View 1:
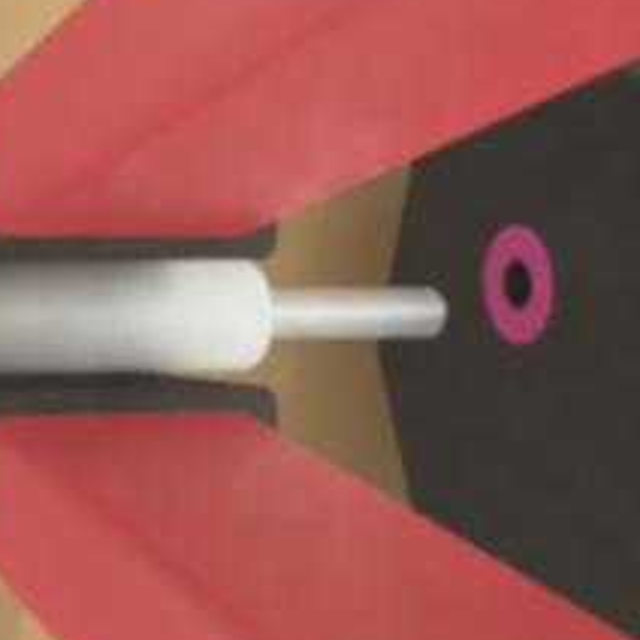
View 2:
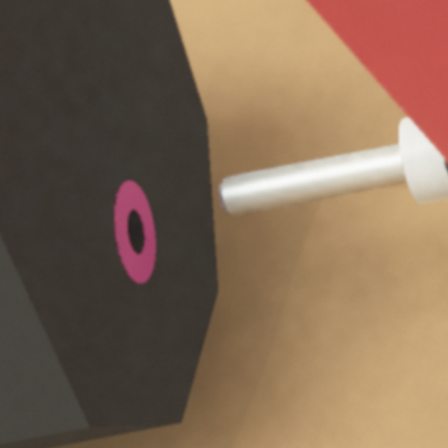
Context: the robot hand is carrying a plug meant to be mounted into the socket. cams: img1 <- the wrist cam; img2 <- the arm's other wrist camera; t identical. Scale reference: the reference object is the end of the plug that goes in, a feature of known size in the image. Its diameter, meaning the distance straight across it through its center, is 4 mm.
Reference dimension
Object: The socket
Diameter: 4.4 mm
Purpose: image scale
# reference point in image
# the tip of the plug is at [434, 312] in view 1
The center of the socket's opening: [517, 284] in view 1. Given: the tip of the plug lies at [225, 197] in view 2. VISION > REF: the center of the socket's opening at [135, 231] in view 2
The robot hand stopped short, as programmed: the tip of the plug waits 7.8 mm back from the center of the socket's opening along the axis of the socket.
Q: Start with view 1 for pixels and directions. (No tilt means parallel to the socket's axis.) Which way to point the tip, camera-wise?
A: Toward the camera.
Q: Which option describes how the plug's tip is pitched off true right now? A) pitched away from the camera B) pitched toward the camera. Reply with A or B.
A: A
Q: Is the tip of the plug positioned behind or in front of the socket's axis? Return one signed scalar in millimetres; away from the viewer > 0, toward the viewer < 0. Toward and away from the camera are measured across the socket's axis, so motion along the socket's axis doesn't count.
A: -0.6
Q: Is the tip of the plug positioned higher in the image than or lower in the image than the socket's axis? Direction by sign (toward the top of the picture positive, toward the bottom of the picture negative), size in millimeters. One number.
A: -2.1
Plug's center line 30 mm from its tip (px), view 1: [105, 315]
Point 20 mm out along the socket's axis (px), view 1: [289, 291]
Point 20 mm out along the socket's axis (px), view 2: [359, 200]
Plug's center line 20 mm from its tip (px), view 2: [432, 157]
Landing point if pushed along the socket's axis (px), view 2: [135, 210]
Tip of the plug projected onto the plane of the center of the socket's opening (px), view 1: [523, 309]
